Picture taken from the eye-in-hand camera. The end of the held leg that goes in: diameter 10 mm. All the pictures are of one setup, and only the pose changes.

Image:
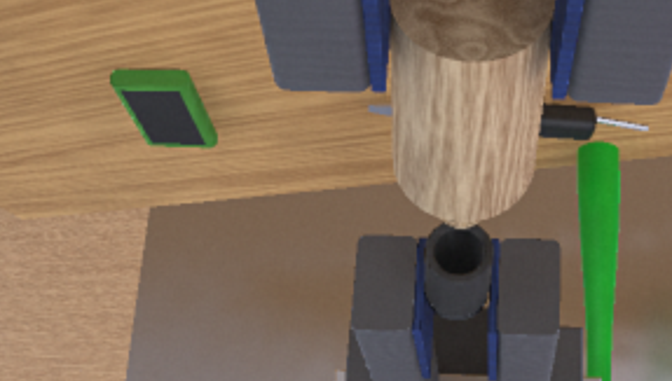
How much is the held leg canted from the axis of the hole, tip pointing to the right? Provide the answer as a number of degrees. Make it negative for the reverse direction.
0
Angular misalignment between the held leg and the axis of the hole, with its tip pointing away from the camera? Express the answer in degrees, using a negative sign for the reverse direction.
0
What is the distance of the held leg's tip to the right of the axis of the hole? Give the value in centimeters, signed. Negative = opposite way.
0.00
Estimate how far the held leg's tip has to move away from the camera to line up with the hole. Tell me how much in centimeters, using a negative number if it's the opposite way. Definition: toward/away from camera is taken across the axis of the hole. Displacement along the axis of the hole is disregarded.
0.00
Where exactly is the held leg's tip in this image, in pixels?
(461, 206)
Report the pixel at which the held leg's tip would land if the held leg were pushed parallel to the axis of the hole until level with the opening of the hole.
(458, 250)

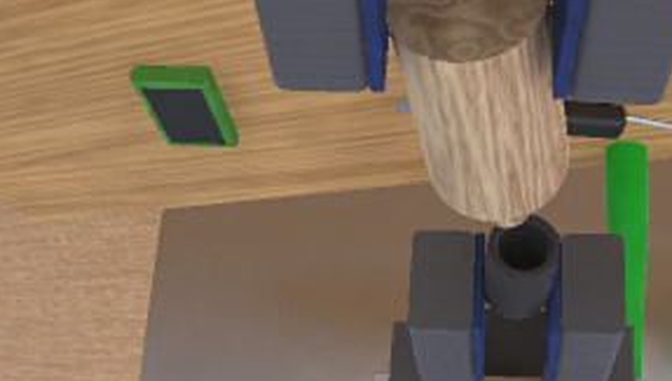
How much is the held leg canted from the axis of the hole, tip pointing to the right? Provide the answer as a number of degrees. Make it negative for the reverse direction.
8
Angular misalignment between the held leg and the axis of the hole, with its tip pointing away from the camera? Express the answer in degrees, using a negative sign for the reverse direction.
2
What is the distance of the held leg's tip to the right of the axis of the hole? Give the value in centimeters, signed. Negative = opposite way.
-0.45
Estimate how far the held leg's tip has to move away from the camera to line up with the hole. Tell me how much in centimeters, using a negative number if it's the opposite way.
-0.23
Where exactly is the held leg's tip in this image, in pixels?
(507, 205)
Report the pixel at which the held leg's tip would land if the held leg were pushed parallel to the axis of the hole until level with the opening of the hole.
(503, 231)

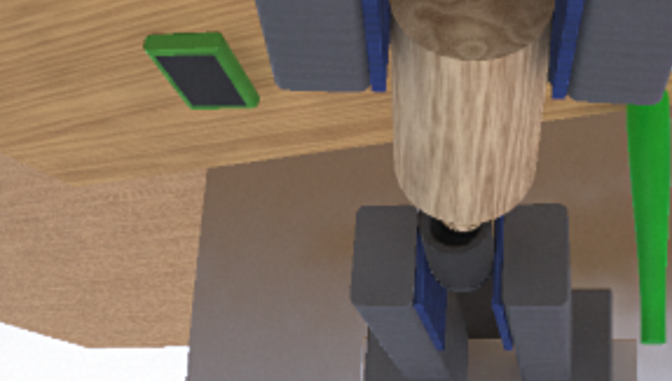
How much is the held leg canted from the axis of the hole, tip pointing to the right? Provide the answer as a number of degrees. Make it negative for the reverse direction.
-5
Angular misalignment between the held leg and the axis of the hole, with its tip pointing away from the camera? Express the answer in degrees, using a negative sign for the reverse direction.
-3
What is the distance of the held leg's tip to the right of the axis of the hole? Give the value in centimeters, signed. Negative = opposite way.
0.19
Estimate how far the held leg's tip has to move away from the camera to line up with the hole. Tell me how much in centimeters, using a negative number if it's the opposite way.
0.13
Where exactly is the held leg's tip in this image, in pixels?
(462, 209)
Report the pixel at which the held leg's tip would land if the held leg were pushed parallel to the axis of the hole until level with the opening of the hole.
(465, 225)

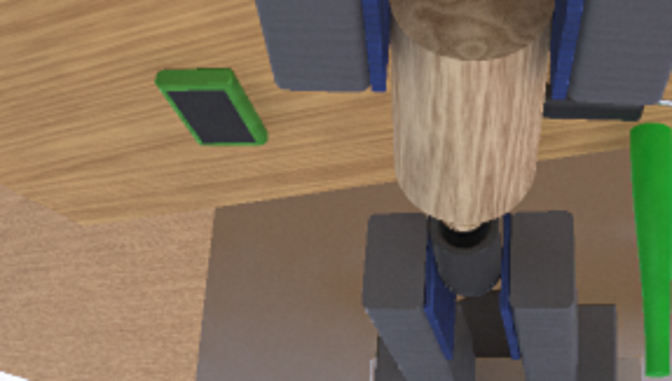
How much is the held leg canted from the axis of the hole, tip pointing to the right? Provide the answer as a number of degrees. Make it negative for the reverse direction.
-5
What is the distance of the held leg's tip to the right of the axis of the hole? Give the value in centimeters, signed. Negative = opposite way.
0.02
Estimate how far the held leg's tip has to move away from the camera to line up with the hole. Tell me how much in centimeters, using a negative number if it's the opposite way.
0.40
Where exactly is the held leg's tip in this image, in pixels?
(462, 209)
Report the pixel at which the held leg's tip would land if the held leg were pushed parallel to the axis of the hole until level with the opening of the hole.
(467, 241)

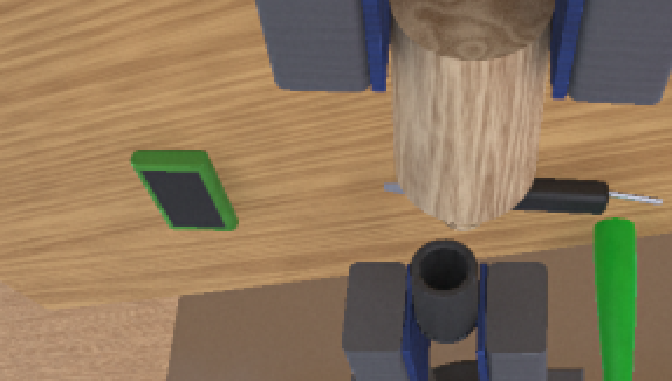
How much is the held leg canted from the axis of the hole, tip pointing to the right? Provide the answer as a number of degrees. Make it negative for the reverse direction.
-2
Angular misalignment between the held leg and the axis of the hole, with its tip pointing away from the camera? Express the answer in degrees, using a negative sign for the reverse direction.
6
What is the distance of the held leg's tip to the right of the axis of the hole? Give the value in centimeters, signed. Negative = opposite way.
0.45
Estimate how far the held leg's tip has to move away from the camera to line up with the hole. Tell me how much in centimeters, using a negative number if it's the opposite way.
0.25
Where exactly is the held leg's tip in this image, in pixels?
(462, 209)
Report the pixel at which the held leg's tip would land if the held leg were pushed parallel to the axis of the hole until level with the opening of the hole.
(465, 276)

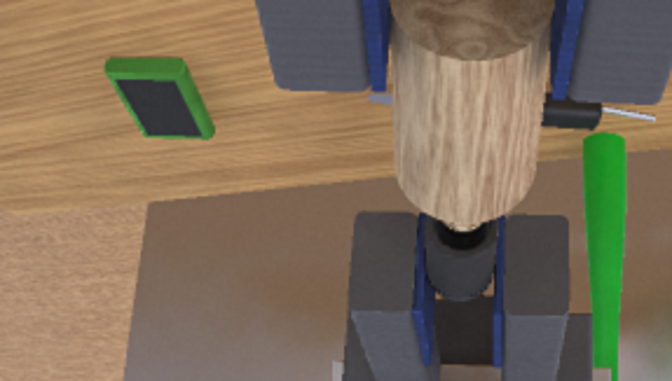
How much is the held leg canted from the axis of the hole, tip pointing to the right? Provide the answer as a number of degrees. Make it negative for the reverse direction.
0
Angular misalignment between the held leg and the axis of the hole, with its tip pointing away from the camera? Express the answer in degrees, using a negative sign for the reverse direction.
0
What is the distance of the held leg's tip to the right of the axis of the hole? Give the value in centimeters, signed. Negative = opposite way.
0.00
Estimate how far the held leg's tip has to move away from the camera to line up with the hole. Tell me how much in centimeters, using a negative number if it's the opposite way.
0.00
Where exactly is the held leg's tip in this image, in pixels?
(462, 209)
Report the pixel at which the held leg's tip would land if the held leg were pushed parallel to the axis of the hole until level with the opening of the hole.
(462, 224)

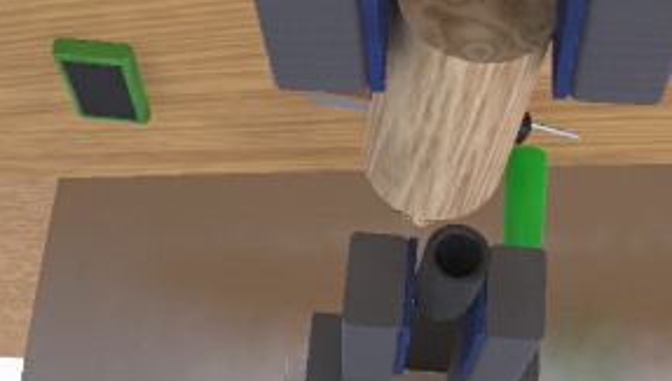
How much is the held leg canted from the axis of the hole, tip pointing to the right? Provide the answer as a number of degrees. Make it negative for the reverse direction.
0
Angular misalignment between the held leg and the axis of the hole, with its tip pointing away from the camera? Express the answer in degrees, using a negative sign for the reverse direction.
0
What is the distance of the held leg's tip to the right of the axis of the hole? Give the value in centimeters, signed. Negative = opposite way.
-1.09
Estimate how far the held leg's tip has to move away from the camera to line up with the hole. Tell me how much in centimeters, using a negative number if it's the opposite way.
0.45
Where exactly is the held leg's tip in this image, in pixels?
(419, 203)
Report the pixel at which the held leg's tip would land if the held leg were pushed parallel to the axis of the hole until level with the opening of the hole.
(404, 255)

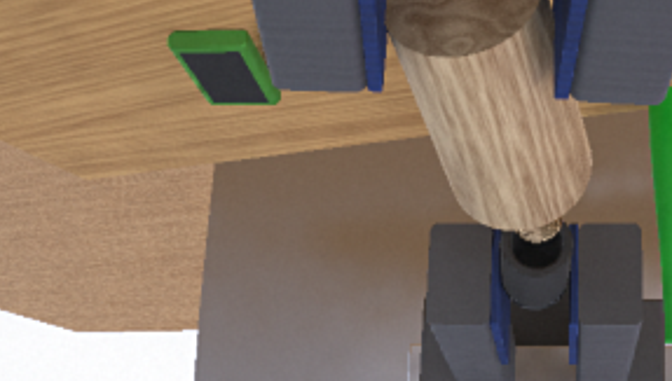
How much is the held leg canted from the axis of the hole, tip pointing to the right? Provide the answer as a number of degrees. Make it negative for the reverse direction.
10
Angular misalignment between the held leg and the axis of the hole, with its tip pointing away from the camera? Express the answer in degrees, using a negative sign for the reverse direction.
-6
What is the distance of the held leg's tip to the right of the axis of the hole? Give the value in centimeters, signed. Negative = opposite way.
0.00
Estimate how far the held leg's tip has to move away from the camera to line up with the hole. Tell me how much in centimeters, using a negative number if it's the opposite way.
0.00
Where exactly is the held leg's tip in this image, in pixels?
(538, 219)
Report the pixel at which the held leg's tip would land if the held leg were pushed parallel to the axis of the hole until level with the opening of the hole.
(536, 242)
